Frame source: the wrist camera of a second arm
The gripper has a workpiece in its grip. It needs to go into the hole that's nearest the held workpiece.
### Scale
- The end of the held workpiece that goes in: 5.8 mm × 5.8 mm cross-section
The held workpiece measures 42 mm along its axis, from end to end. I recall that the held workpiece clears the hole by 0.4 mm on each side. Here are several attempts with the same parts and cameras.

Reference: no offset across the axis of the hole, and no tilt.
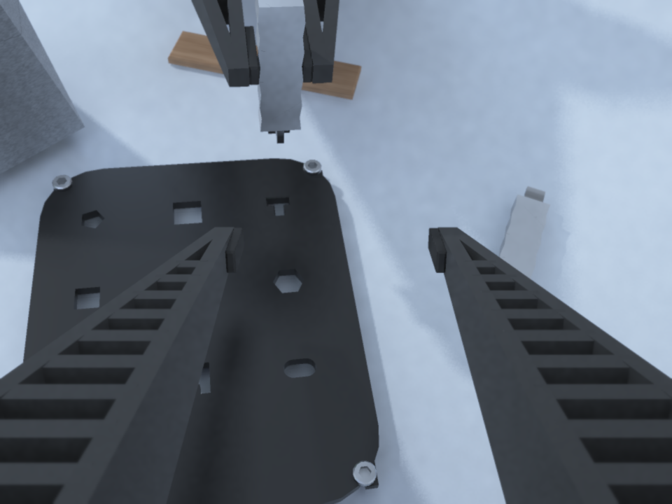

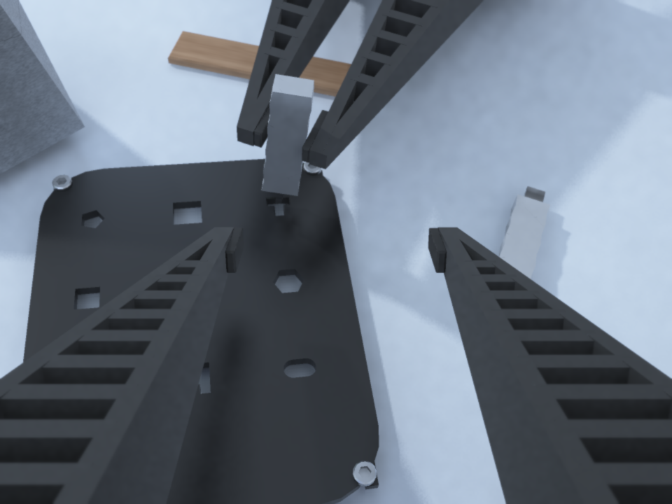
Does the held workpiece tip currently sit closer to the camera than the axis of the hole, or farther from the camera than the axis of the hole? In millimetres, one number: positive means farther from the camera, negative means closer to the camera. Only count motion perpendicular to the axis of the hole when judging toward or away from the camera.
0.0
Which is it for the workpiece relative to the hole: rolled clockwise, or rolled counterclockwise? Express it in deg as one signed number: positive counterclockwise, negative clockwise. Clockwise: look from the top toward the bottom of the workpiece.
-12
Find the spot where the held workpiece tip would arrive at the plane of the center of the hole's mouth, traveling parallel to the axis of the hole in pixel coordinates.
[279, 205]
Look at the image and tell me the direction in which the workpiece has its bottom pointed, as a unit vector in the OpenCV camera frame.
[-0.15, 0.58, 0.80]
